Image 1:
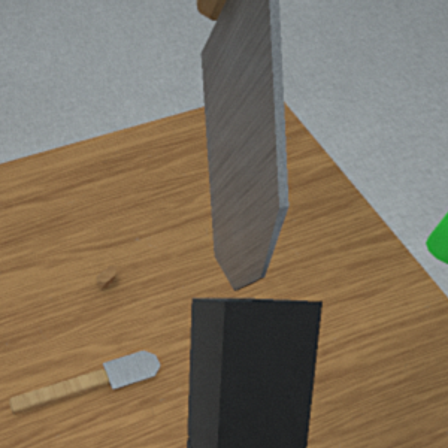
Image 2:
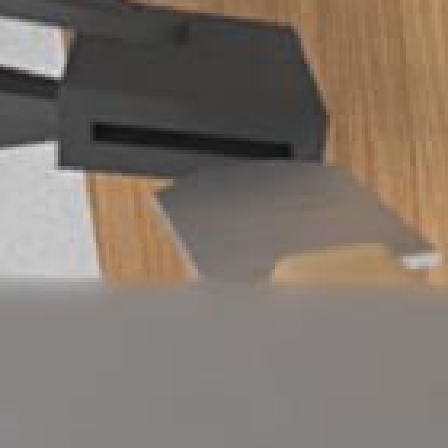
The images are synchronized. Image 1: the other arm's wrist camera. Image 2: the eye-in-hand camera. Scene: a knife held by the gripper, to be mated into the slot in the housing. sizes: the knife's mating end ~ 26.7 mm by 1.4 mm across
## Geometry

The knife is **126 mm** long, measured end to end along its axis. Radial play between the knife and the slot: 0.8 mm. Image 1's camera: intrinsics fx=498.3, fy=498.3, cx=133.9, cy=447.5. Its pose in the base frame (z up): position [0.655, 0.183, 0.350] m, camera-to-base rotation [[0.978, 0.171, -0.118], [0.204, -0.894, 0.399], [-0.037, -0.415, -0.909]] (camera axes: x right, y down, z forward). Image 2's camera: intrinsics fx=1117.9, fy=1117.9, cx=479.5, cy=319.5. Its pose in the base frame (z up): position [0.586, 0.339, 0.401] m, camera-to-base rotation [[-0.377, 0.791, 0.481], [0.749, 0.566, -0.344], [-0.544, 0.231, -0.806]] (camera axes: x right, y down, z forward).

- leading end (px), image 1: x=248, y=284
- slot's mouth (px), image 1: x=242, y=299
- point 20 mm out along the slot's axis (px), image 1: x=251, y=157
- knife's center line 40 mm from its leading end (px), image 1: x=233, y=25
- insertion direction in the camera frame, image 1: [0.00, 0.95, 0.30]
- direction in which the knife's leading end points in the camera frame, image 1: [0.09, 0.99, 0.13]
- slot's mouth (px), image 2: x=195, y=142
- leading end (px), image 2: x=238, y=167
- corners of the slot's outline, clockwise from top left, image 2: x=91, y=121, x=295, y=143, x=292, y=163, x=90, y=141
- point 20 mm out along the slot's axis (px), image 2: x=198, y=194
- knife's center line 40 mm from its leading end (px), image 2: x=319, y=264
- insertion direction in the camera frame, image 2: [-0.24, -0.47, 0.85]
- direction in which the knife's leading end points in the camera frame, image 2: [-0.41, -0.39, 0.82]
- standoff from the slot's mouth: 2.3 mm
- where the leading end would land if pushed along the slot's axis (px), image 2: x=238, y=161
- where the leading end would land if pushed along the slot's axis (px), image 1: x=247, y=298
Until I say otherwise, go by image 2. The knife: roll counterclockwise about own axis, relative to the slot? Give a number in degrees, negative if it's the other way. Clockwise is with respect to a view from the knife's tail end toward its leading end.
11.3
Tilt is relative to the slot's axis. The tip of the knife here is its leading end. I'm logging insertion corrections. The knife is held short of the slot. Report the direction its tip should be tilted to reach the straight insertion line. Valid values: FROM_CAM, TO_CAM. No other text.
TO_CAM
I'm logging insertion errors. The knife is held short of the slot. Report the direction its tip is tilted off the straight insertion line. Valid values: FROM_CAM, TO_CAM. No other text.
FROM_CAM
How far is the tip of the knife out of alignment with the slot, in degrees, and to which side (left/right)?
10.4 degrees, left
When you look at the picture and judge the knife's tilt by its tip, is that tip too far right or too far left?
The tip is too far left.
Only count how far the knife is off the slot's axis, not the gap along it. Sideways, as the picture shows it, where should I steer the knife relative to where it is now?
Further left
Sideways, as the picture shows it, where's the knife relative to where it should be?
Too far right
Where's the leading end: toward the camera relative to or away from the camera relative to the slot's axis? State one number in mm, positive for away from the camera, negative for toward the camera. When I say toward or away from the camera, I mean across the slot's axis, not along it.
3.3
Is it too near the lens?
No
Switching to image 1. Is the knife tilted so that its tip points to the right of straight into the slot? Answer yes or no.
yes
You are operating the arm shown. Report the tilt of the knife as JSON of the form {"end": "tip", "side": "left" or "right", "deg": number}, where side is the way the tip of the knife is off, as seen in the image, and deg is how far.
{"end": "tip", "side": "right", "deg": 7.0}
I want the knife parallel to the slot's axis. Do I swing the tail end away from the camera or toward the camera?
toward
